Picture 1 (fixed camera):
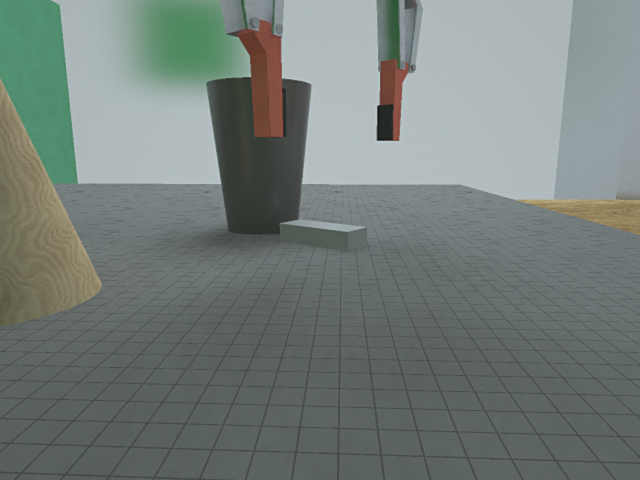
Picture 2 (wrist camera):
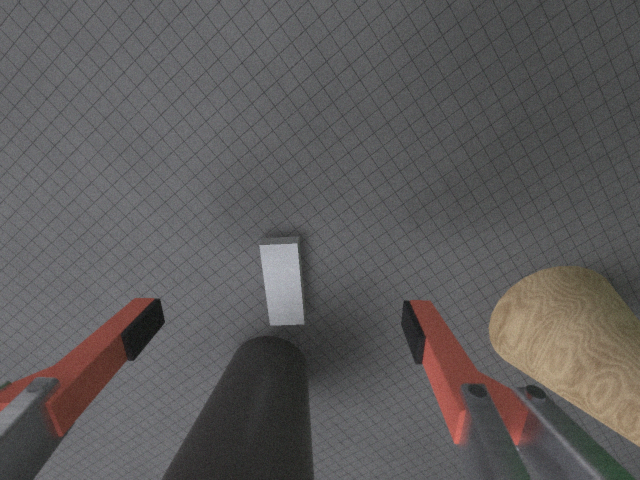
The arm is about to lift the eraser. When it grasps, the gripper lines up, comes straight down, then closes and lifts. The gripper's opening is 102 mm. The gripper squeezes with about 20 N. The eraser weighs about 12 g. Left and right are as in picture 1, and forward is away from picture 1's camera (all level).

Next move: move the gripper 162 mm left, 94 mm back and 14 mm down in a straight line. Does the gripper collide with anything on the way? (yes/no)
yes
